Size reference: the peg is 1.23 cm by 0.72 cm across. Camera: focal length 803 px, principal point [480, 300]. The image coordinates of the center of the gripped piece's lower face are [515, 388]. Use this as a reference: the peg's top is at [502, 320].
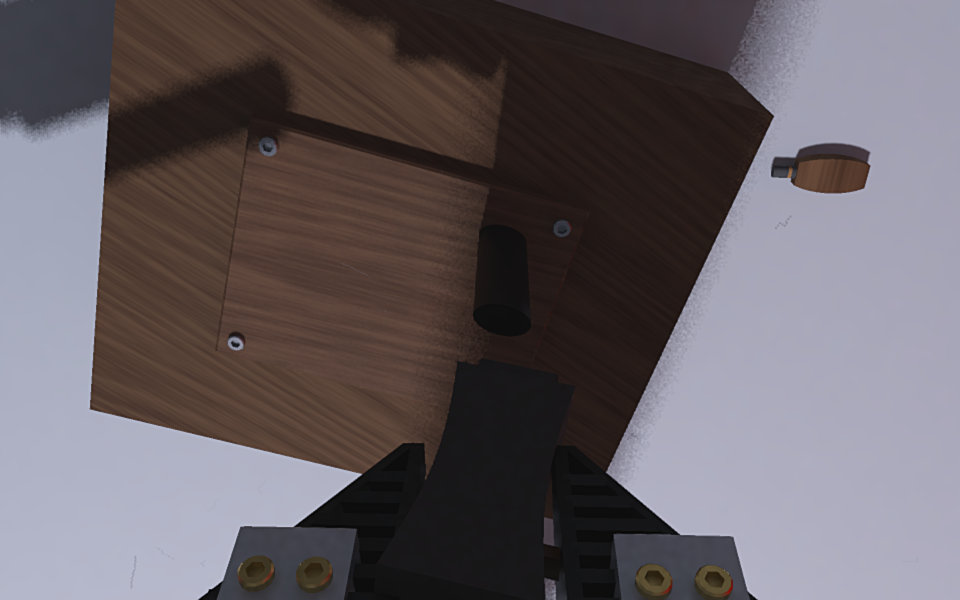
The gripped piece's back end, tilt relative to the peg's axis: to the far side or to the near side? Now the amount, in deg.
2 degrees to the near side
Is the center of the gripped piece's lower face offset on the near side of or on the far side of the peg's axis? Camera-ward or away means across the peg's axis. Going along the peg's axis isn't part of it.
far side
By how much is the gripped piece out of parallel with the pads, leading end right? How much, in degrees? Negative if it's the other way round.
8
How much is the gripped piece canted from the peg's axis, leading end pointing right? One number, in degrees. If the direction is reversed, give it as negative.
9
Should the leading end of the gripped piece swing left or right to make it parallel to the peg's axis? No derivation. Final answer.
left
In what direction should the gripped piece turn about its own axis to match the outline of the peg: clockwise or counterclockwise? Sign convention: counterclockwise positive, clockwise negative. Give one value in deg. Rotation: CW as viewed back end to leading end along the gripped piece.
-8
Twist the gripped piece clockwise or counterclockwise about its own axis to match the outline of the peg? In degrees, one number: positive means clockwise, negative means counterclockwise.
8
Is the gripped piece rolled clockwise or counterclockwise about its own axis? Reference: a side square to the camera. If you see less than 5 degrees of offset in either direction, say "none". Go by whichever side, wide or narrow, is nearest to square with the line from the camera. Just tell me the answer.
none
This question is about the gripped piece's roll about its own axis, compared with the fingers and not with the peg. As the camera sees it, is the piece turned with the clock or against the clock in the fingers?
with
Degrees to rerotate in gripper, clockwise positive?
-8°
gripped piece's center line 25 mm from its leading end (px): [496, 462]
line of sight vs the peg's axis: 30 degrees
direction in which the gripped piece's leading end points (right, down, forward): [0.18, -0.44, 0.88]
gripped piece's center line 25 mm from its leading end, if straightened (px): [516, 467]
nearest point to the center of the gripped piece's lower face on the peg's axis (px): [501, 334]
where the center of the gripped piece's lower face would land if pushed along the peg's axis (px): [515, 372]
